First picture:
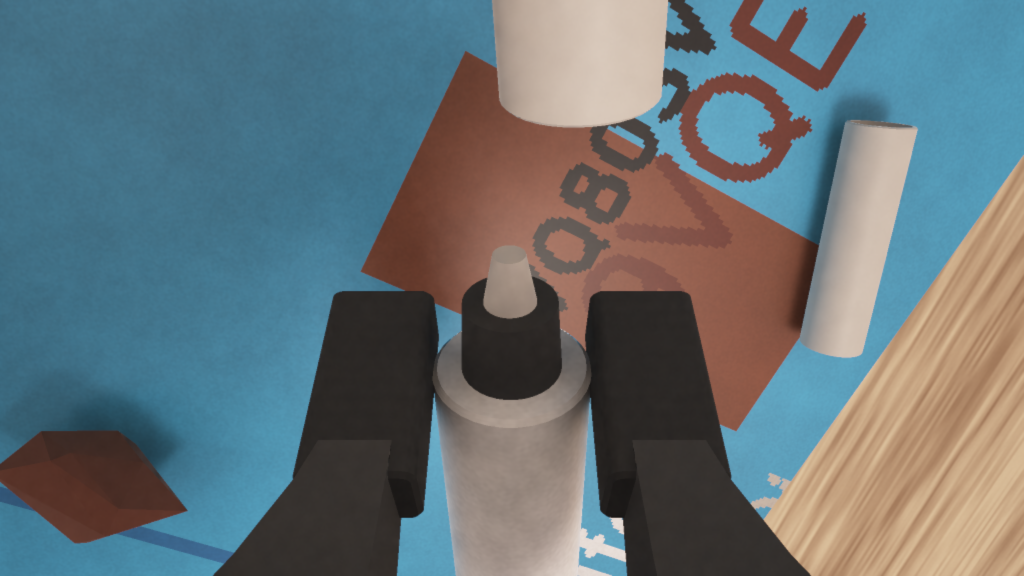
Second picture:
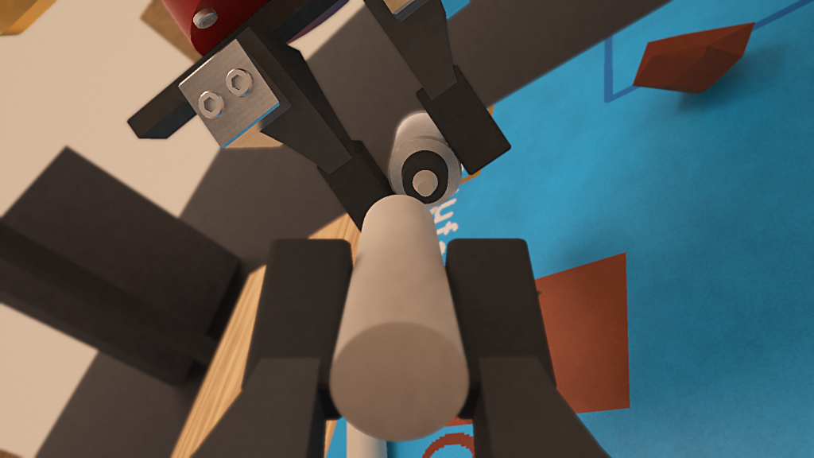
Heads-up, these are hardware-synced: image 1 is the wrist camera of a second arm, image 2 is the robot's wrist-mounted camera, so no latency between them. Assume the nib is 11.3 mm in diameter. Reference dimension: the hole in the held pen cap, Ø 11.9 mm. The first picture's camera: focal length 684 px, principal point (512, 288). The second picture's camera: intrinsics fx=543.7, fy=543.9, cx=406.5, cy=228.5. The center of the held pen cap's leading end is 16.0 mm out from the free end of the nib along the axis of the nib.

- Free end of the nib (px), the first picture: (509, 254)
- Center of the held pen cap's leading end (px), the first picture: (579, 96)
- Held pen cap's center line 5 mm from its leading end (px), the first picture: (579, 36)
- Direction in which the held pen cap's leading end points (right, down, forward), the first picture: [0.06, 0.81, 0.59]
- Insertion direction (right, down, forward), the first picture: [0.02, 0.81, 0.59]
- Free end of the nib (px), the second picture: (425, 189)
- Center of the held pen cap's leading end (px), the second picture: (399, 229)
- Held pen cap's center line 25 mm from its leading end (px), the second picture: (399, 281)
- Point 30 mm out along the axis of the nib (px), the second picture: (427, 235)
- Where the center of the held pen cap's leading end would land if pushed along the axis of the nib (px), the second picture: (401, 205)
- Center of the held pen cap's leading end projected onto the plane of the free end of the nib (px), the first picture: (572, 253)
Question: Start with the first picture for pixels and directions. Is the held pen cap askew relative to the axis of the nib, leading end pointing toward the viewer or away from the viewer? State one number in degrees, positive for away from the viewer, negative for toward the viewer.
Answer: 0
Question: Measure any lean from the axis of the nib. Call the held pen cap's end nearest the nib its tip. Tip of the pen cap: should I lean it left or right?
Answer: Left.
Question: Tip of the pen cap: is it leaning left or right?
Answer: Right.
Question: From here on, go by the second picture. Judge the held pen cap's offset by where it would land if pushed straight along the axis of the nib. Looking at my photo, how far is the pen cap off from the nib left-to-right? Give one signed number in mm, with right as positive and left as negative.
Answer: -5.0 mm
